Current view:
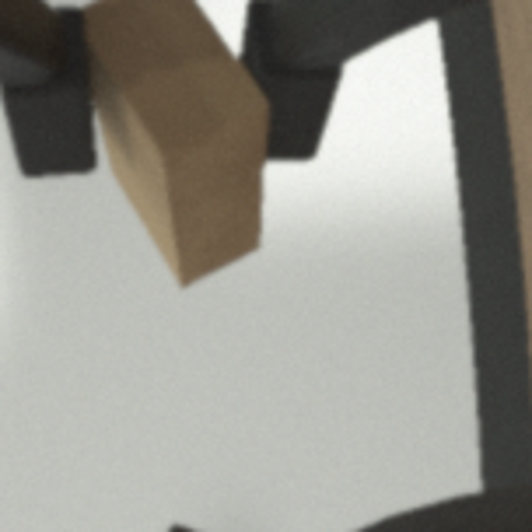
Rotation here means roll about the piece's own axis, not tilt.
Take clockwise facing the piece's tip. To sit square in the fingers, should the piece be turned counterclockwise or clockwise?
Counterclockwise

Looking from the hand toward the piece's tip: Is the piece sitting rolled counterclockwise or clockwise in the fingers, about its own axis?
Counterclockwise
